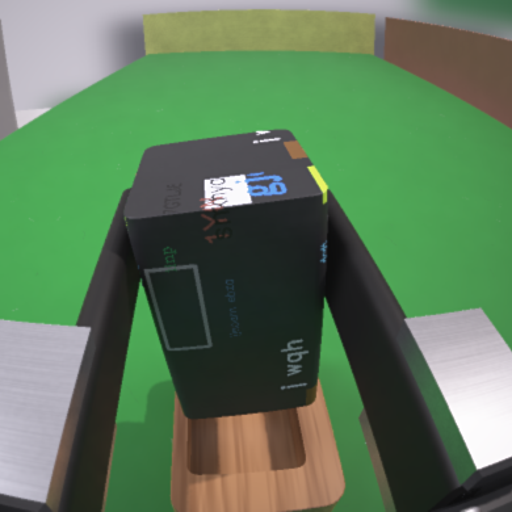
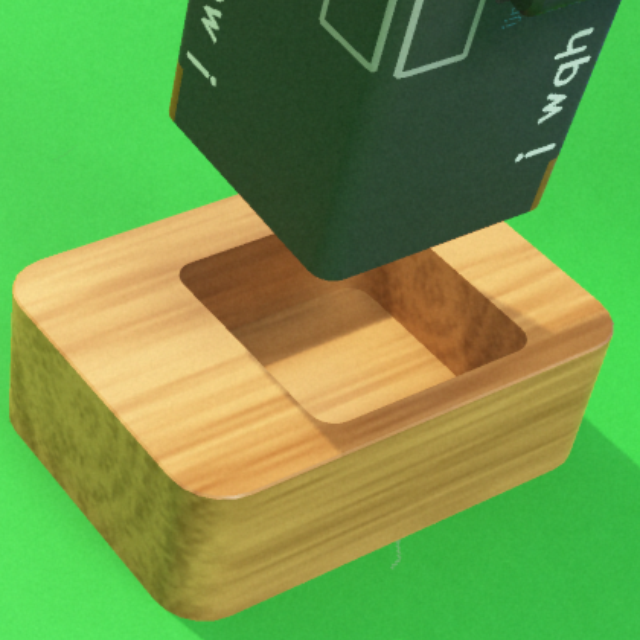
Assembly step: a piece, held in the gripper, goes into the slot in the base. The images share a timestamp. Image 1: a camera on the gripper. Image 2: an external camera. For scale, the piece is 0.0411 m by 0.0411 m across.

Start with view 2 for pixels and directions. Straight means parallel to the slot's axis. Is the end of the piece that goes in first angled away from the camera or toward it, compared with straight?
away
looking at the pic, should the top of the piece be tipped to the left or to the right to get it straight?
left
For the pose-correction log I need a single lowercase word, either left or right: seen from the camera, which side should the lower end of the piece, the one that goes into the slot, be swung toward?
right
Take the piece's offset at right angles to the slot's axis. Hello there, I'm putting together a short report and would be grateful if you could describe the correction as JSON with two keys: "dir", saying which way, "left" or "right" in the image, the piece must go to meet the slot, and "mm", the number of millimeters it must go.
{"dir": "right", "mm": 4.4}
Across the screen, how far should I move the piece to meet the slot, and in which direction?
4.4 mm to the right
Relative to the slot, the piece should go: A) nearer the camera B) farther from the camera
B
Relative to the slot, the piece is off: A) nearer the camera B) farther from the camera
A
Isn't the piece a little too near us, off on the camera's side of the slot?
Yes
